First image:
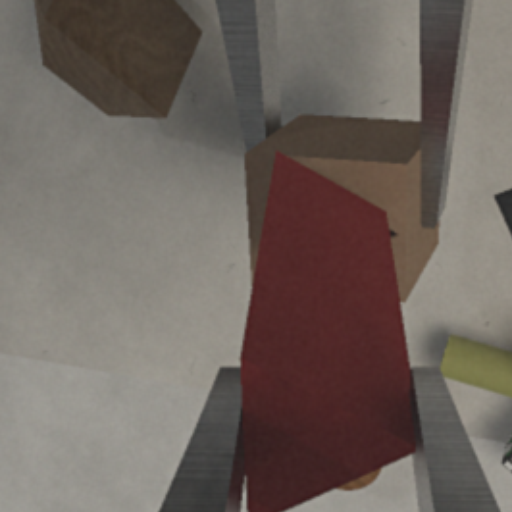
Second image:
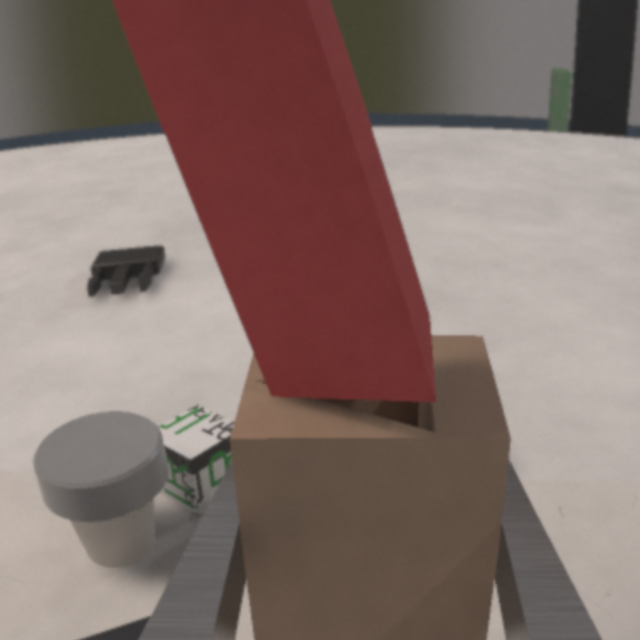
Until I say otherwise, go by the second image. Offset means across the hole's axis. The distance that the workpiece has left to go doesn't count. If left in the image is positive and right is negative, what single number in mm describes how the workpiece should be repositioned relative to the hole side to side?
+1.1 mm

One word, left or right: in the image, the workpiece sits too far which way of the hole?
right

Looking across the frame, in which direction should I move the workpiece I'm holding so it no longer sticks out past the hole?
To the left.

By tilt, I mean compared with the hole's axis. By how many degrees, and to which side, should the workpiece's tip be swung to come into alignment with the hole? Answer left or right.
17 degrees, left

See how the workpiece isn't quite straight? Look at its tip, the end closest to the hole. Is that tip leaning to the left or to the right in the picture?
Right

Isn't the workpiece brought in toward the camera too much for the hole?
Yes

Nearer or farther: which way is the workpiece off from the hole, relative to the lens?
Nearer

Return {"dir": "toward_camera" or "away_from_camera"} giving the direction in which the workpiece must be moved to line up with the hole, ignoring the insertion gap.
{"dir": "away_from_camera"}

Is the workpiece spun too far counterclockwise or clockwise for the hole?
Clockwise

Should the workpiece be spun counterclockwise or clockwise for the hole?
Counterclockwise
